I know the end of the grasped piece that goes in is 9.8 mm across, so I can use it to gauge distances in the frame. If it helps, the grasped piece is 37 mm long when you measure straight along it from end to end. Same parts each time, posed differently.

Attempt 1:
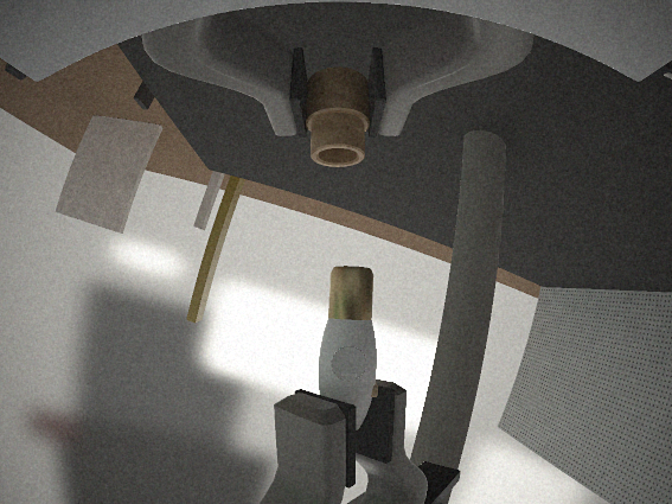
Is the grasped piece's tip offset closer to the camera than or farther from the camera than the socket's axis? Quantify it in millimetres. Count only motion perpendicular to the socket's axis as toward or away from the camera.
Closer, 4 mm

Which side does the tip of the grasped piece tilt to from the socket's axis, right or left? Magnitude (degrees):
Right, 2.7°

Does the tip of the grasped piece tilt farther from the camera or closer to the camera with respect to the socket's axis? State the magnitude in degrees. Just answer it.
Farther, 2.9°

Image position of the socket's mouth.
(337, 157)

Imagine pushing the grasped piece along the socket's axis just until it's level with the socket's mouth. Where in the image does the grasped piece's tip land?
(351, 150)

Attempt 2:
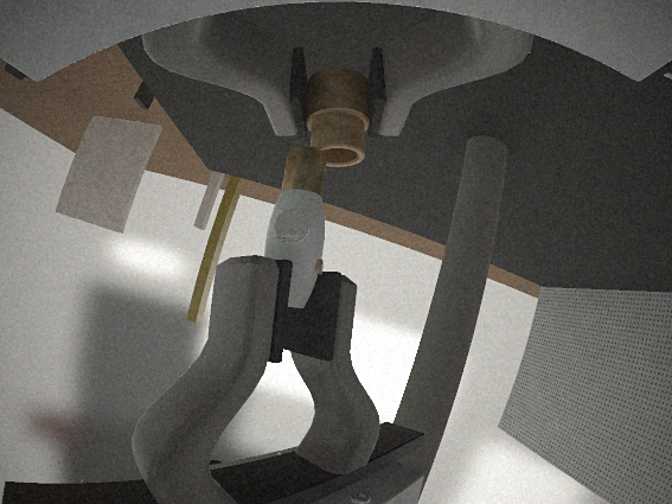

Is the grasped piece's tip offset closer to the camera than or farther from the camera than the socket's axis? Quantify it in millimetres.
Closer, 3 mm

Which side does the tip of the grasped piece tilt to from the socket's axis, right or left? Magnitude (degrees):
Right, 6.4°

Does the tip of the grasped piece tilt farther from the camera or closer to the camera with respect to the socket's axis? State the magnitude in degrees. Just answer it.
Farther, 3.6°

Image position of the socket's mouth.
(337, 157)

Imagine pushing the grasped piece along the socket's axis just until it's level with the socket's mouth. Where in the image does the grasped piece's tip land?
(308, 152)

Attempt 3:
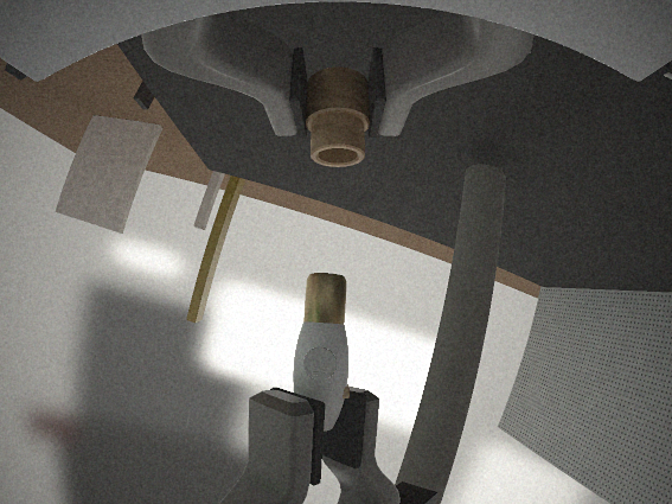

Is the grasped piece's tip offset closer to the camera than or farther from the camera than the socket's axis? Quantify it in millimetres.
Farther, 1 mm

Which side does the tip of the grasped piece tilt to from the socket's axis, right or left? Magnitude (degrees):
Right, 3.7°

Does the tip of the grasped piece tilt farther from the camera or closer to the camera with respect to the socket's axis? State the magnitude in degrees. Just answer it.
Farther, 7.0°

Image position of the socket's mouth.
(337, 157)

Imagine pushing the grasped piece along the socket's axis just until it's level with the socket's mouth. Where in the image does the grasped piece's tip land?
(327, 158)

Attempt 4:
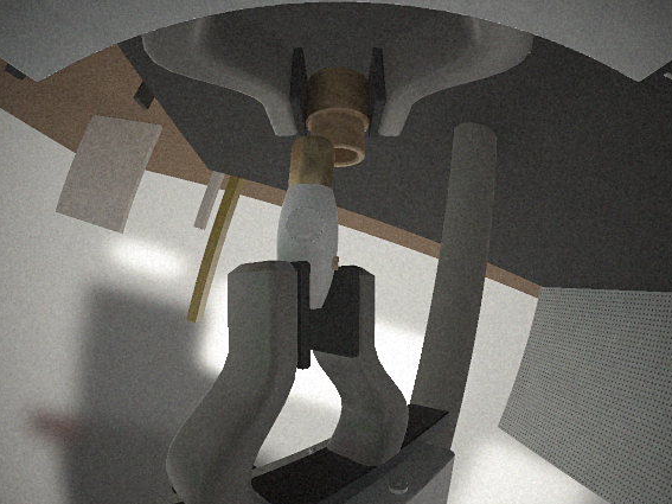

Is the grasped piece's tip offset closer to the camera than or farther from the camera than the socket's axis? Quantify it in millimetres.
Closer, 9 mm

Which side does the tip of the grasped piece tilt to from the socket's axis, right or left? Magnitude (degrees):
Right, 2.6°

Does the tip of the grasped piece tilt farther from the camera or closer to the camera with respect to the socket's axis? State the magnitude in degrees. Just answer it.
Closer, 2.1°

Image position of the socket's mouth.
(337, 157)

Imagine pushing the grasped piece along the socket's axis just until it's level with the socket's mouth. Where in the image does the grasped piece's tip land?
(313, 142)

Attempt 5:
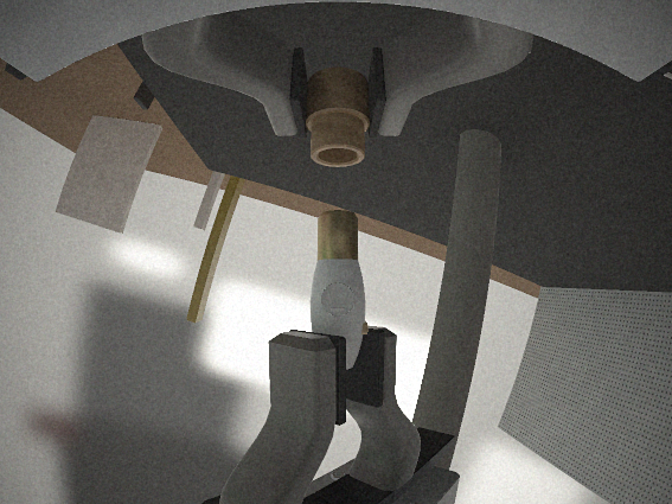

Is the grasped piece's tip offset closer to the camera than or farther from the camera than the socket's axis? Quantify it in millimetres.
0 mm

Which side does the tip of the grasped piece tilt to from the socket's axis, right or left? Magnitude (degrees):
0.0°

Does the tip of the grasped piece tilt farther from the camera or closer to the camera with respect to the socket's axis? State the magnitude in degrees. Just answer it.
0.0°

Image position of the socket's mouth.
(337, 157)

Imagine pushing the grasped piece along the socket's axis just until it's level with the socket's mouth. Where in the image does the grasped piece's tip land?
(337, 157)
